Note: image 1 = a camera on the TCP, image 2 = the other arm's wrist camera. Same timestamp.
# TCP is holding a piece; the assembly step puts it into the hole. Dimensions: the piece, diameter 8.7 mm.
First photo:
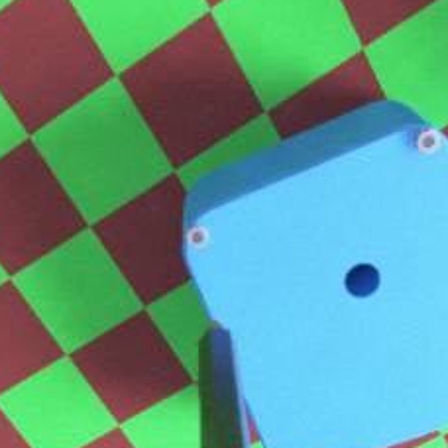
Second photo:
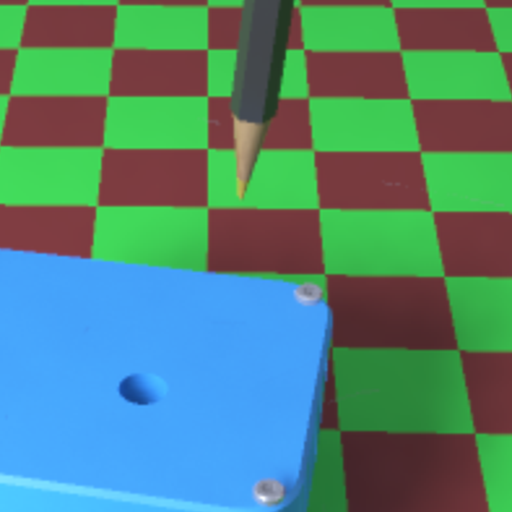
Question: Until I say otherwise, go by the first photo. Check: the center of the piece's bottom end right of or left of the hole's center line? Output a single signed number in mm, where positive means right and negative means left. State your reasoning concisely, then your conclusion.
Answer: Leading end at (215, 319), hole at (362, 280)
Gap along the axis ≈ 20.4 mm
Pushed straight in, it lands at (213, 291)
Its miss has a component of 146.4 px left
Scale that way ≈ 3.96 px/mm
Offset = 146.4 / 3.96 = 37.0 mm
Answer: -37.0
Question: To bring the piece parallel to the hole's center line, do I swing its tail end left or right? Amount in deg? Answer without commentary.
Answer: Left, 1 deg
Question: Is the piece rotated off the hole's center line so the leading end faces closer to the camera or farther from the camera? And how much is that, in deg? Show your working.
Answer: If it were straight, the piece would be seen about 21° from end-on
It's seen about 17° from end-on
Its tail end leans 21 - 17 = 4° closer to the camera, so its leading end points farther from the camera
Answer: Farther, 4 deg
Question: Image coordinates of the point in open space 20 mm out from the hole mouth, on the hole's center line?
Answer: (375, 308)
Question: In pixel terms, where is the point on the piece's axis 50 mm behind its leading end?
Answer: (221, 395)
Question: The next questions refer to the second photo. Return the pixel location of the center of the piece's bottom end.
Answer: (240, 198)
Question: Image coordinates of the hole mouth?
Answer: (142, 388)
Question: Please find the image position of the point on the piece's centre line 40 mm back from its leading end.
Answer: (268, 4)
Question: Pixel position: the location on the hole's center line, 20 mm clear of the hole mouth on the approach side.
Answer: (143, 301)
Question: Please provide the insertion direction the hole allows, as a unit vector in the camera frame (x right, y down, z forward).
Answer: [0.03, 0.72, 0.70]
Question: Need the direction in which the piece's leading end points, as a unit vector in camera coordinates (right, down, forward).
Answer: [-0.03, 0.68, 0.73]
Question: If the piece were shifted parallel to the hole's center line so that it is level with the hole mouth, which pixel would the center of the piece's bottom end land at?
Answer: (235, 284)
